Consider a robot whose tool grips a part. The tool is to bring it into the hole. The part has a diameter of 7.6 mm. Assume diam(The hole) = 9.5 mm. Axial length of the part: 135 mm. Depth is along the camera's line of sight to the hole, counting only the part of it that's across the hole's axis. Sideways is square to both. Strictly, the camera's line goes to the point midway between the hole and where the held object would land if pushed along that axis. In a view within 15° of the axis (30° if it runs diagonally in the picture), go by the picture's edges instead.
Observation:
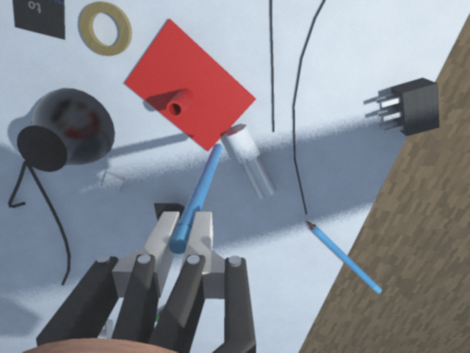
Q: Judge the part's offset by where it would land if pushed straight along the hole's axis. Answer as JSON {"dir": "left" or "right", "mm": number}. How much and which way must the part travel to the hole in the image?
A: {"dir": "left", "mm": 41.9}

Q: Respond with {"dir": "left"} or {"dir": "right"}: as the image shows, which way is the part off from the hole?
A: {"dir": "right"}

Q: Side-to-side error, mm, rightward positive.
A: 41.9 mm

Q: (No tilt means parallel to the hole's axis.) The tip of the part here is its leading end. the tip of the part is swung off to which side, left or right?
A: right

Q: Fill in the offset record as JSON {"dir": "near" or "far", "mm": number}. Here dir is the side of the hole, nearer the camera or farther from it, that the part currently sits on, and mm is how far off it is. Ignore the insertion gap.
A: {"dir": "far", "mm": 8.0}
